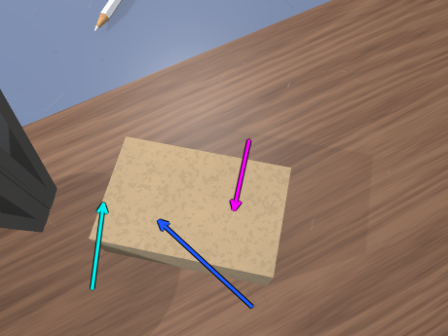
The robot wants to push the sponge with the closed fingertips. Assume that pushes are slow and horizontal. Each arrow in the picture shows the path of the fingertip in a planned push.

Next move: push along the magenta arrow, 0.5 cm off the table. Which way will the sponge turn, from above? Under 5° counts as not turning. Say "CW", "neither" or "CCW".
CW
